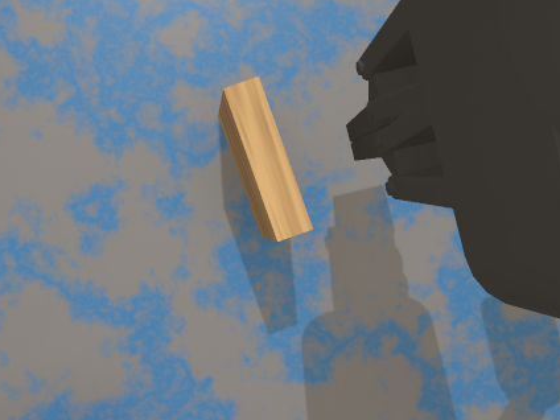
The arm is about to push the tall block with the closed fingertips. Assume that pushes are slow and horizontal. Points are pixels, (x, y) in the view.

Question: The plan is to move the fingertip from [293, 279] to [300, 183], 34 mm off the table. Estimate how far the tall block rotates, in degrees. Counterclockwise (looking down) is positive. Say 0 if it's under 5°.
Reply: 15
